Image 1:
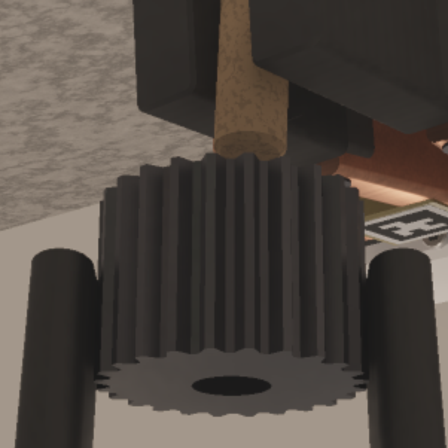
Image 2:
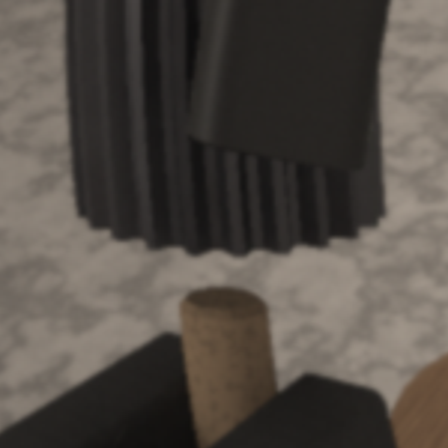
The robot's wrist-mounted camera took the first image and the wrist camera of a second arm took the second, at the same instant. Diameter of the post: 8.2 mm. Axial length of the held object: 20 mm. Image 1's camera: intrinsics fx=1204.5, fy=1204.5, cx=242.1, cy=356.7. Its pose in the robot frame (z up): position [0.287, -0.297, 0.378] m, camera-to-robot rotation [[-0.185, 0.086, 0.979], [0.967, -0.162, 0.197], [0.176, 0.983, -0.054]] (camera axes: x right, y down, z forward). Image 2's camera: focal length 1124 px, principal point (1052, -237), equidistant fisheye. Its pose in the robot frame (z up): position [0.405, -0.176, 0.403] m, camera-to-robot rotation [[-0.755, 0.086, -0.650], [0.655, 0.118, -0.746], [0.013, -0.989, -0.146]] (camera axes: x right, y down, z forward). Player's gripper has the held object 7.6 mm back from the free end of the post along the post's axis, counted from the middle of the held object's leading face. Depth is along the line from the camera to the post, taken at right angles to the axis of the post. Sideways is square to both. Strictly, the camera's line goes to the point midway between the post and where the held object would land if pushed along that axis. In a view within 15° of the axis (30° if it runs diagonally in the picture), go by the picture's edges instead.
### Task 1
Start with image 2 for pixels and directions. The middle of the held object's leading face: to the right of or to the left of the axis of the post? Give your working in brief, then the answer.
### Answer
Leading end at (230, 207), post at (222, 297)
Gap along the axis ≈ 7.6 mm
Pushed straight on, it lands at (237, 291)
Its miss has a component of 15.7 px to the right
Scale that way ≈ 10.89 px/mm
Offset = 15.7 / 10.89 = 1.4 mm
Answer: Right
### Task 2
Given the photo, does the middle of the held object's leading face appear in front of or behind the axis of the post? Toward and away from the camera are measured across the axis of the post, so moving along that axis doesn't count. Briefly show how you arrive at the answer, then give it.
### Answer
Image 2: leading end at (230, 207), post at (222, 297)
Image 1: leading end at (232, 209), post at (249, 153)
Let g be the gap along the axis, d the offset away from image 2's camera, and s the offset to the right in image 2
s ≈ 1.4 mm
In image 2 it looks 7.8 mm out along the axis: 0.96 g + 0.29 d = 7.8
In image 1 it looks -1.7 mm across the axis (right is positive): -0.99 d + 0.14 s = -1.7
Solving: g = 7.5 mm, d = 1.9 mm
Answer: Behind
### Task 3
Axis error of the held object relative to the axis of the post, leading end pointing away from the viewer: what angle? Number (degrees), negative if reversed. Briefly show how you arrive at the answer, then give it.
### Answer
If it were straight, the held object would be seen about 77° from end-on
It's seen about 75° from end-on
Its back end leans 77 - 75 = 2° toward the viewer, so its leading end points away from the viewer
Answer: 2
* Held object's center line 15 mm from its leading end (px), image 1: (231, 341)
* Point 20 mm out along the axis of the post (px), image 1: (242, 322)
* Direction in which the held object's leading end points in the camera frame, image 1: [0.00, -0.96, 0.27]
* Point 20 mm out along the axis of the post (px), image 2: (208, 64)
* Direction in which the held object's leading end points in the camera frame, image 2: [-0.01, 0.99, -0.13]
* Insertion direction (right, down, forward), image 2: [0.00, 0.98, -0.18]
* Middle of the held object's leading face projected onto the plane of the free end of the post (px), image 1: (234, 146)
